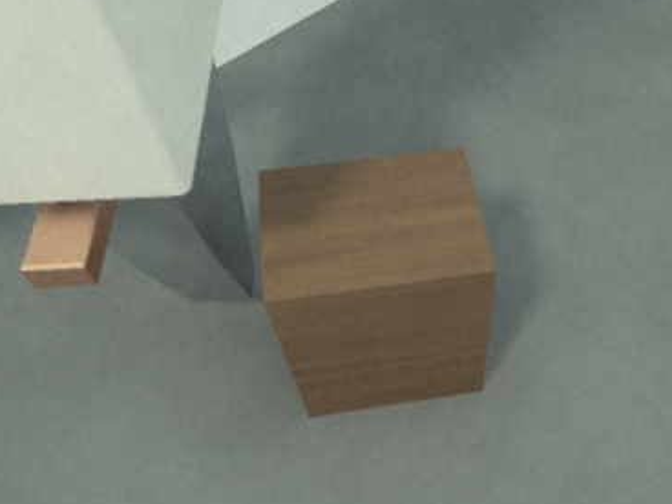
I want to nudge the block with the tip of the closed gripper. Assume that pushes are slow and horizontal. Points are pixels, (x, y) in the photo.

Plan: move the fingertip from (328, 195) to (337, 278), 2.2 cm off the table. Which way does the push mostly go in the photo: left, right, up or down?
down

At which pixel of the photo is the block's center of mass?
(381, 291)

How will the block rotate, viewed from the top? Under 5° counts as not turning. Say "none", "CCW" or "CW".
CCW
